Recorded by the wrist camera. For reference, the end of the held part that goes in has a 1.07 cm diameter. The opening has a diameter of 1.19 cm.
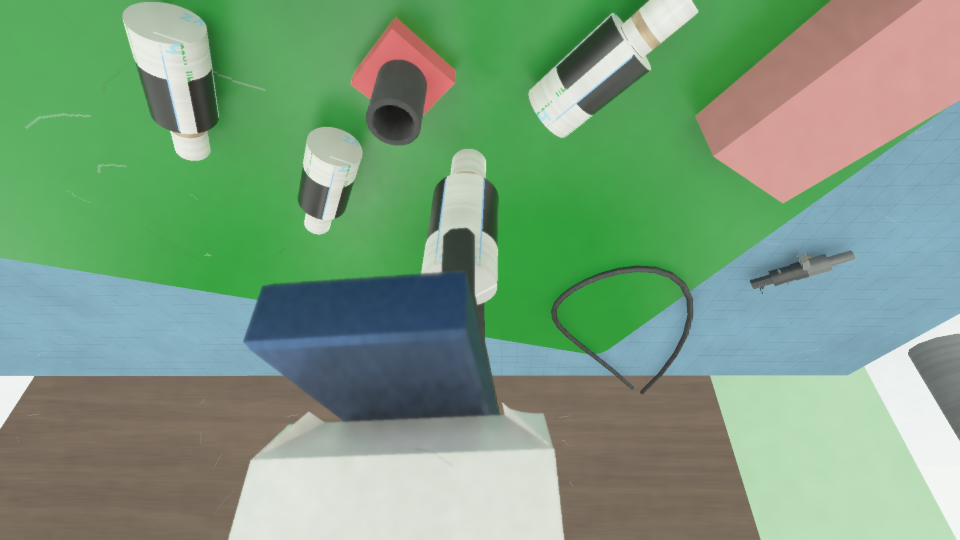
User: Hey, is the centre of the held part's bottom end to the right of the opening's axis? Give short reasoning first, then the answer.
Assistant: Tip at (469, 162), opening at (393, 124)
Gap along the axis ≈ 0.3 mm
Pushed straight in, it lands at (469, 161)
Its miss has a component of 79.8 px right
Scale that way ≈ 3.37 px/mm
Offset = 79.8 / 3.37 = 23.7 mm
=> Yes
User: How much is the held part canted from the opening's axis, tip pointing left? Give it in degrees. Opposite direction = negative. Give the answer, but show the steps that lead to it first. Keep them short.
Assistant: Tip at (469, 162)
20 mm back along its center line: (465, 207)
If it were straight, that would be at (466, 209)
The difference has a component of 1.9 px left
At about 3.49 px/mm, that's 1.9 / 3.49 = 0.5 mm
Its rear end leans asin(0.5 / 20) = 1° that way, so its tip points right
=> -1
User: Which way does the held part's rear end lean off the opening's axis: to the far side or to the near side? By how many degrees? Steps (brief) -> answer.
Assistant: Tip at (469, 162)
20 mm back along its center line: (465, 207)
If it were straight, that would be at (466, 209)
The difference has a component of 1.1 px to the near side
At about 2.46 px/mm, that's 1.1 / 2.46 = 0.4 mm
Its rear end leans asin(0.4 / 20) = 1° that way, so its tip points to the far side
=> 1 deg to the near side
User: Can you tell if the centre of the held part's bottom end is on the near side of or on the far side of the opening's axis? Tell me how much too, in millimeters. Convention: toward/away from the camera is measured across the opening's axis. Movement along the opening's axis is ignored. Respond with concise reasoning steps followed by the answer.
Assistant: Tip at (469, 162), opening at (393, 124)
Gap along the axis ≈ 0.3 mm
Pushed straight in, it lands at (469, 161)
Its miss has a component of 24.0 px to the far side
Scale that way ≈ 2.7 px/mm
Offset = 24.0 / 2.7 = 8.9 mm
=> 8.9 mm to the far side
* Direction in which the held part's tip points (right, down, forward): [0.04, -0.80, 0.59]
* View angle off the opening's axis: 37 deg
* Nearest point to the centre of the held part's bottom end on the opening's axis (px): (393, 124)
